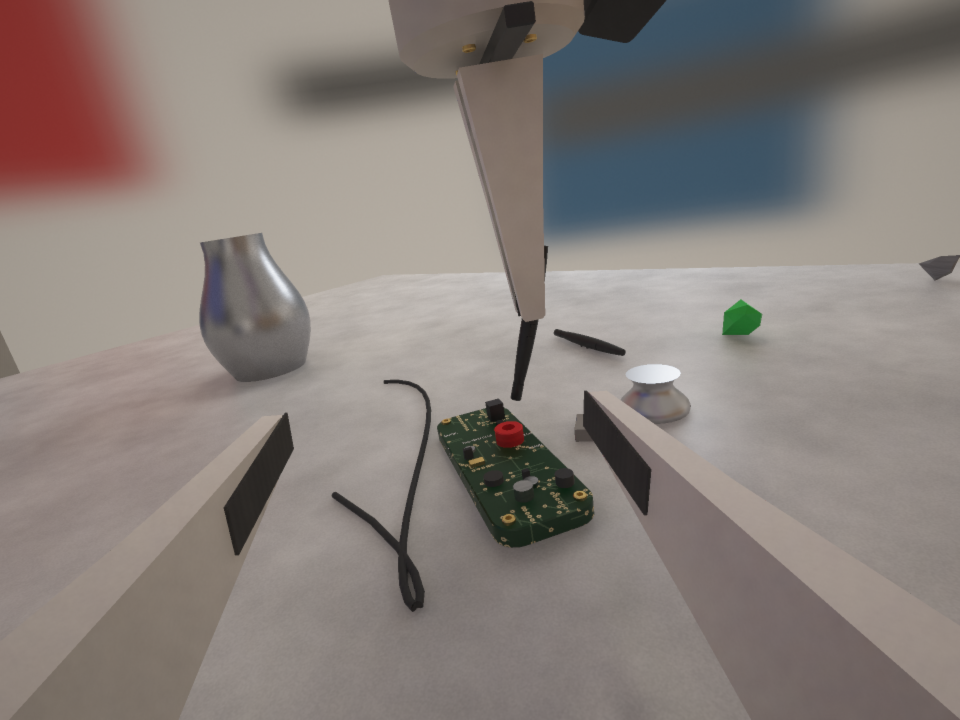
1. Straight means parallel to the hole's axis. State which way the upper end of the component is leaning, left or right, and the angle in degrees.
Right, 17 degrees
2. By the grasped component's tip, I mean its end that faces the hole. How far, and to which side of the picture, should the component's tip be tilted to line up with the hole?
17° to the right
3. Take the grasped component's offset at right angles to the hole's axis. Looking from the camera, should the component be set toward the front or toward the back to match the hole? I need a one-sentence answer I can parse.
It should be set toward the front.
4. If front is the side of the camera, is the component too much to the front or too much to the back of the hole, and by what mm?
Too much to the back, 27.6 mm.
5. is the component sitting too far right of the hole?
yes
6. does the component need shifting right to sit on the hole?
no
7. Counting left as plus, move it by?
5.2 mm
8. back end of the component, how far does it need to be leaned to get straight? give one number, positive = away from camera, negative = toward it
-3°
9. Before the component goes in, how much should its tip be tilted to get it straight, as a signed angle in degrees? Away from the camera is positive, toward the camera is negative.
+3°
